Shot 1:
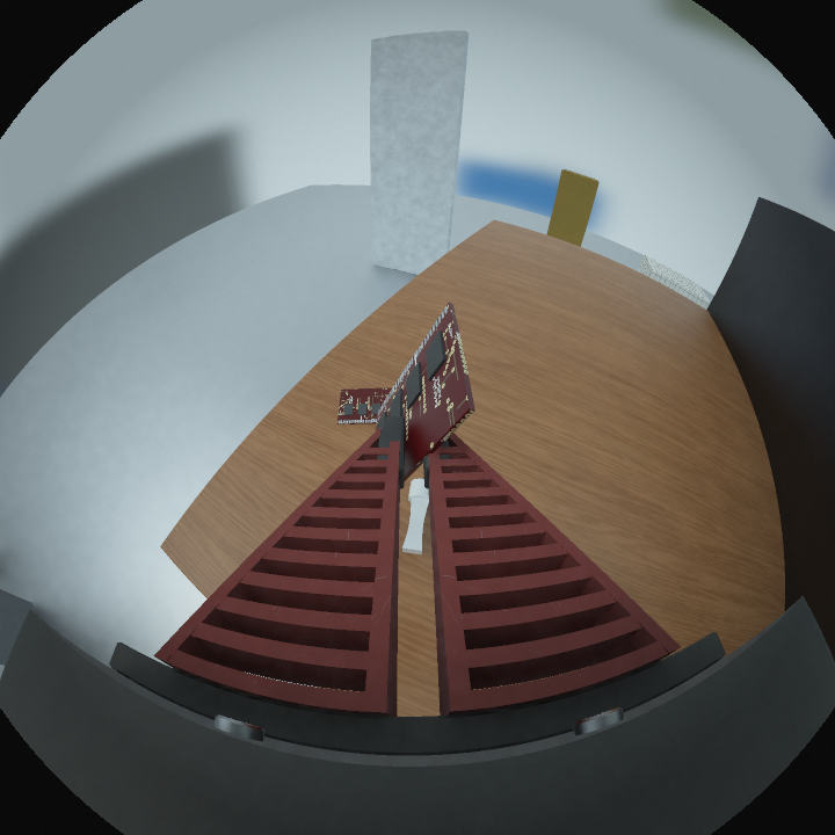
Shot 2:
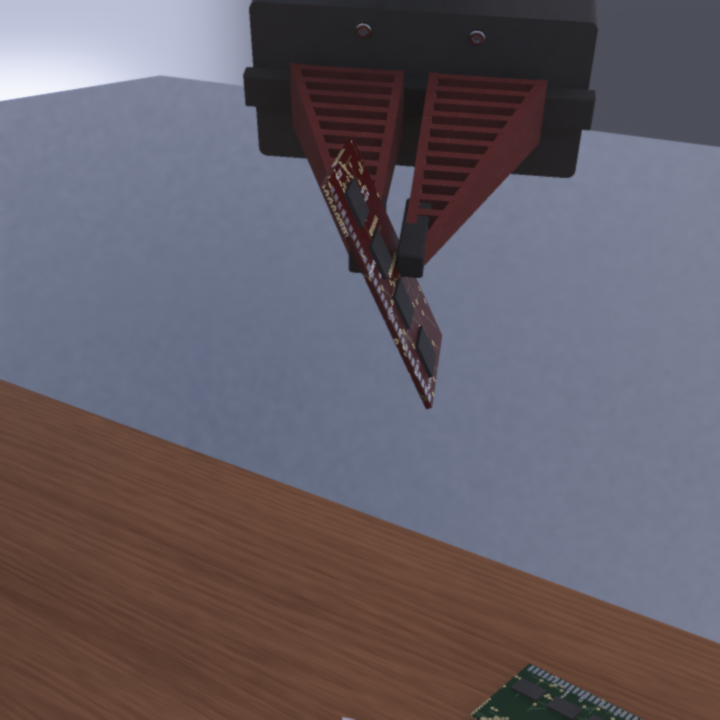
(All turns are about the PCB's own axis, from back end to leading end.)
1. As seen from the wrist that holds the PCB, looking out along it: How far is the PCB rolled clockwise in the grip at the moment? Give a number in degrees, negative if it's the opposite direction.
27
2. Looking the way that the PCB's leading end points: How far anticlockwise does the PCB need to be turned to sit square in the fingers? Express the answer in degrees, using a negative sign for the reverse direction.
27
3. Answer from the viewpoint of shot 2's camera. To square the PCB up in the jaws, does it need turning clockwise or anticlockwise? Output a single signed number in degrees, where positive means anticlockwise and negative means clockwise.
-27
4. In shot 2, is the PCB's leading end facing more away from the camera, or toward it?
Toward
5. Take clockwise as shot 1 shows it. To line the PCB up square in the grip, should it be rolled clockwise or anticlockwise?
Anticlockwise
